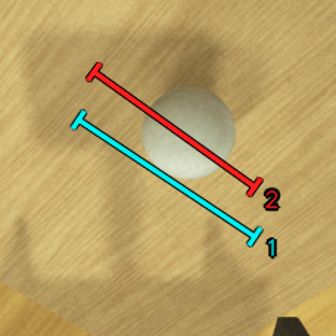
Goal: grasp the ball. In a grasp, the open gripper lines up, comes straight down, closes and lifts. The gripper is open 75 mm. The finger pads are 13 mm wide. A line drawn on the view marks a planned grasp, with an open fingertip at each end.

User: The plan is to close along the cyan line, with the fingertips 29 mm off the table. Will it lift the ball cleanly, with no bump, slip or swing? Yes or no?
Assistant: No
